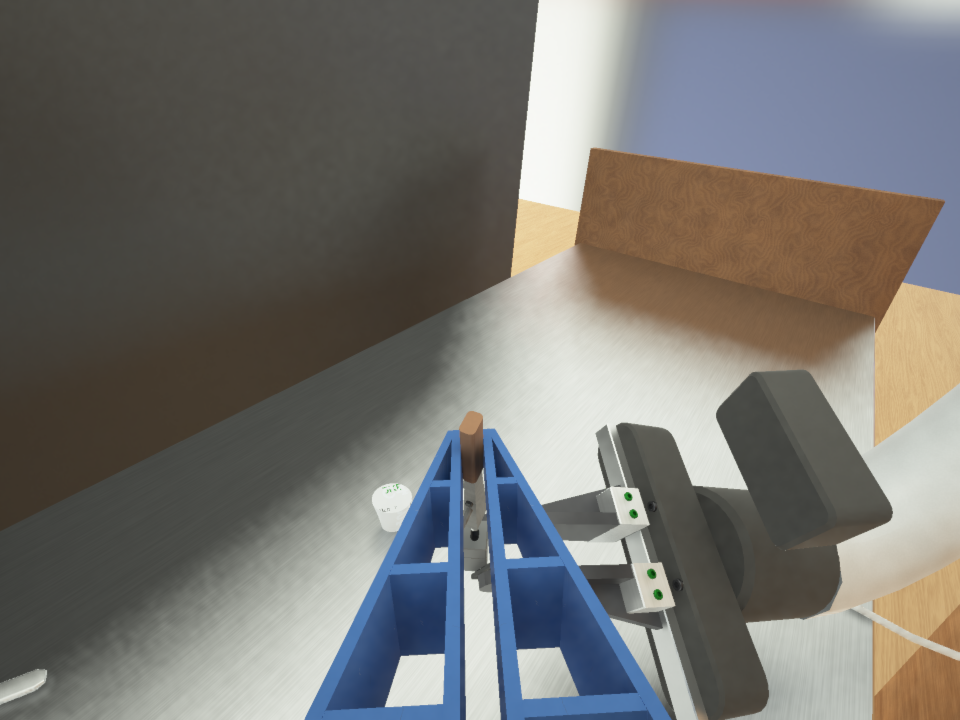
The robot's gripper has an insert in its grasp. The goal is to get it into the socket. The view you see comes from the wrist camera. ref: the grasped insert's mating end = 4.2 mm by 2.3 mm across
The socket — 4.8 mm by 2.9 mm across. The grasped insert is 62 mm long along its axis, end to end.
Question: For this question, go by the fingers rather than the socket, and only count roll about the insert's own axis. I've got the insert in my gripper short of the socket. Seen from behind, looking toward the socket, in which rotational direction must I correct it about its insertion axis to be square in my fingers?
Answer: Counter-clockwise
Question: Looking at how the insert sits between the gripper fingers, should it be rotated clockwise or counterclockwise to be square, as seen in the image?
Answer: Counterclockwise
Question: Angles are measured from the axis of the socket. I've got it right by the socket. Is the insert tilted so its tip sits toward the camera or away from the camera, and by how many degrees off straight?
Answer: Tip toward the camera, 3°
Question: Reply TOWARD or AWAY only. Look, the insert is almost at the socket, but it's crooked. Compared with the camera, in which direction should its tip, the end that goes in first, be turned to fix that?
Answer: AWAY
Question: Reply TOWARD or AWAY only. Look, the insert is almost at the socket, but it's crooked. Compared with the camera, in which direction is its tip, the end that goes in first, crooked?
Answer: TOWARD
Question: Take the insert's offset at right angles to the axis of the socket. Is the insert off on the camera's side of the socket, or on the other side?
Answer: the other side
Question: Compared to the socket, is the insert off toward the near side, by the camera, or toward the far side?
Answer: Toward the far side, 1.5 mm.
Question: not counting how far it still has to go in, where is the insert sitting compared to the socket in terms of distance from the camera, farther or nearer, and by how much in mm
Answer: farther, 1.5 mm
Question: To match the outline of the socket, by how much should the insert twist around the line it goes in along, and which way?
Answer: Anticlockwise, 19°.
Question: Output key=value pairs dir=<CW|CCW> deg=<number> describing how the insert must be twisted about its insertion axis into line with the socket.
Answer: dir=CCW deg=19
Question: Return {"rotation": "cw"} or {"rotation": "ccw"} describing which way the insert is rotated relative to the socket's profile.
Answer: {"rotation": "cw"}
